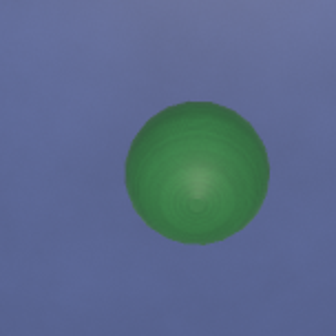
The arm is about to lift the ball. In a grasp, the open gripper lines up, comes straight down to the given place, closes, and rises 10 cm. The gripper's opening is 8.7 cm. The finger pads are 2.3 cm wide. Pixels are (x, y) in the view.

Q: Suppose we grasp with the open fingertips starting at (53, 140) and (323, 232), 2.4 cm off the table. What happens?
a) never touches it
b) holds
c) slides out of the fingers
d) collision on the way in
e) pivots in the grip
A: b
